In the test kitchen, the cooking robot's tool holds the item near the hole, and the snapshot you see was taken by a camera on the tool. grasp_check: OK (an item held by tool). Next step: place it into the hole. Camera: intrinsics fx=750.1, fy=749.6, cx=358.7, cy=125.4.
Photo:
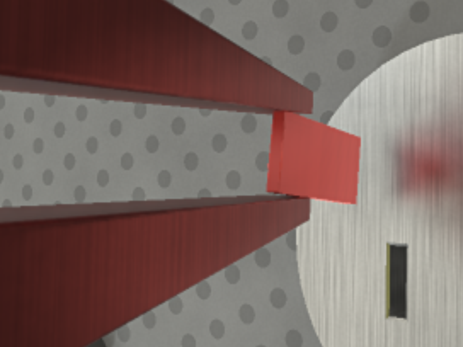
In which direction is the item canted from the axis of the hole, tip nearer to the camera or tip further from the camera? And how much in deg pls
further, 7 deg
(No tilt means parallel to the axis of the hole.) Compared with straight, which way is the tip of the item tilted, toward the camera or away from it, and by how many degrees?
Away from the camera, 7°
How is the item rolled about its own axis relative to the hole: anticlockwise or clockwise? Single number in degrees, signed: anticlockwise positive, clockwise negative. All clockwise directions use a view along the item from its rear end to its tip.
-1
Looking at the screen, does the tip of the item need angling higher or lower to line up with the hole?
Higher
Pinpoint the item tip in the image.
[353, 170]
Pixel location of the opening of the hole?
[396, 282]
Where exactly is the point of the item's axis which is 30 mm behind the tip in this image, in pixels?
[291, 155]
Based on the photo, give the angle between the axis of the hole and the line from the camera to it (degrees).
28 deg
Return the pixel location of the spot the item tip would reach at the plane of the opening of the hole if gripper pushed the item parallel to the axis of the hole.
[376, 170]
